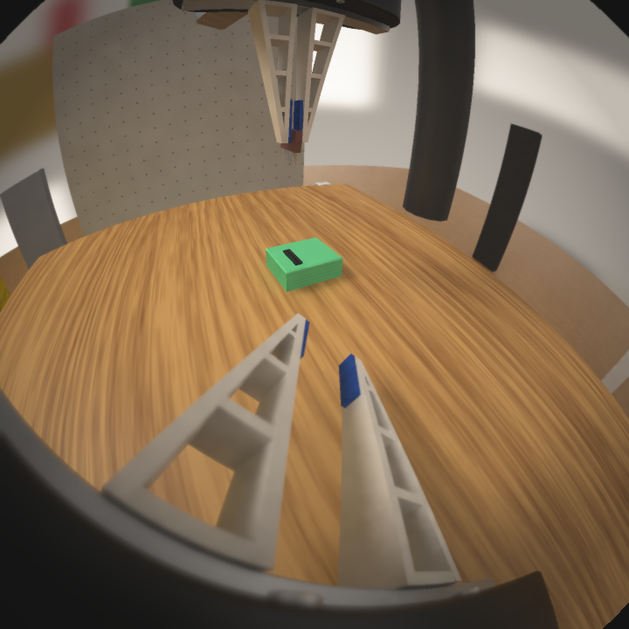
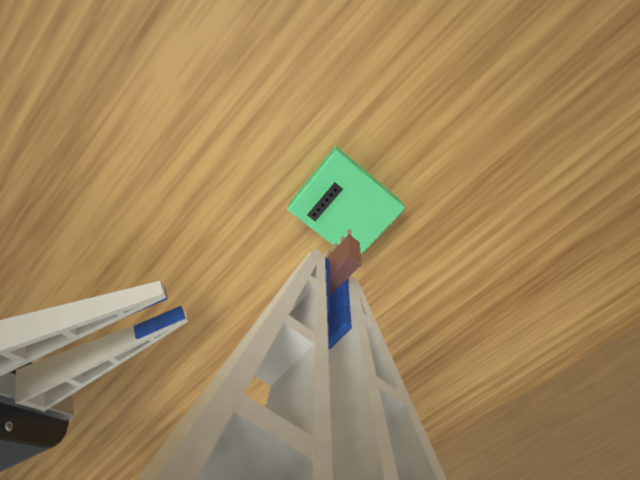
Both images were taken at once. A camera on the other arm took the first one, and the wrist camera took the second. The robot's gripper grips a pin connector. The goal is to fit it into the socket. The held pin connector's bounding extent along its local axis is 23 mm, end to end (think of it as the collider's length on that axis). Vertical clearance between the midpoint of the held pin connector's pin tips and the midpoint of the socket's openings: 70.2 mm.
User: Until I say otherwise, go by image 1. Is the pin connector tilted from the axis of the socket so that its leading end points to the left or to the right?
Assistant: left

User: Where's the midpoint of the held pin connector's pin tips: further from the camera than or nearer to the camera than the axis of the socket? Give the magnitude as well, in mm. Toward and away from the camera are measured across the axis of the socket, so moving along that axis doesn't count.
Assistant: further, 5.9 mm

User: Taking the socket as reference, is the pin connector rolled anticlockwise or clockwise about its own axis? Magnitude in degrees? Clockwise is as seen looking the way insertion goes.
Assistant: 0.0 degrees

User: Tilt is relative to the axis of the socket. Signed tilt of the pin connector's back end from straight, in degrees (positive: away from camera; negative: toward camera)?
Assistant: -3.3°

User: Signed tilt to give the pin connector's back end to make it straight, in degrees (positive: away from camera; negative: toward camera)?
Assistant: +3.3°

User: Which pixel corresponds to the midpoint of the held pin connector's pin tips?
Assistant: [289, 162]

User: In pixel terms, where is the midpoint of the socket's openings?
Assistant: [292, 255]

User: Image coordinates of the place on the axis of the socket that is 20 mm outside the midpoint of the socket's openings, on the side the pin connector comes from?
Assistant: [292, 232]

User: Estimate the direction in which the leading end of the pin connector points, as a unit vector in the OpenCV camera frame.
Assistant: [-0.11, 0.68, 0.72]

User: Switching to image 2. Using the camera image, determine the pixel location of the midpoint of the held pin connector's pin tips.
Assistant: [332, 247]

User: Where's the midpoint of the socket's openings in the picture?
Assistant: [324, 202]

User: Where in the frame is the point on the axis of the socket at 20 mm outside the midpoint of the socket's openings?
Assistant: [323, 214]

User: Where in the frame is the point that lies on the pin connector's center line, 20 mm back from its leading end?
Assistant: [330, 279]

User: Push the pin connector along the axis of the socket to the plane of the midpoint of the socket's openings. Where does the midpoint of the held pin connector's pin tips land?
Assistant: [333, 194]

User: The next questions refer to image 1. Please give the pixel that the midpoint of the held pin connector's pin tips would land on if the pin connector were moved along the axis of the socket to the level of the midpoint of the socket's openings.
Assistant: [289, 252]

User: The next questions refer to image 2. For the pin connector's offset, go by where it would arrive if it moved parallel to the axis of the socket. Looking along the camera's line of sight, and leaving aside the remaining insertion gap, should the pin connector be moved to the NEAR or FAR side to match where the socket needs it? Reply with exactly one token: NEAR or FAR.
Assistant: FAR

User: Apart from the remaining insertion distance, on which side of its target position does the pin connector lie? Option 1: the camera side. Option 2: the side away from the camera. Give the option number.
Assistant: 1
